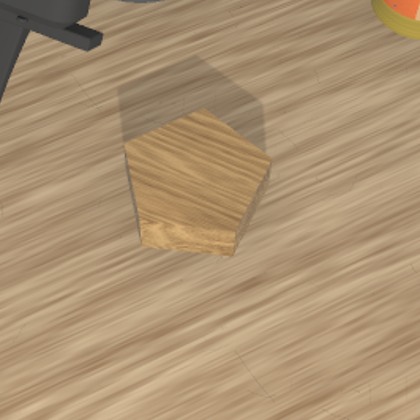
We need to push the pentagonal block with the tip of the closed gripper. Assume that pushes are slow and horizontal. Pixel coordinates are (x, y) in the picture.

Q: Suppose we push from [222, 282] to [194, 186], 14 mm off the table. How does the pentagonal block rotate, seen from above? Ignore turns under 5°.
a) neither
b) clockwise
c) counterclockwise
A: a

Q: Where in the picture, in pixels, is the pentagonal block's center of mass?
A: [194, 185]
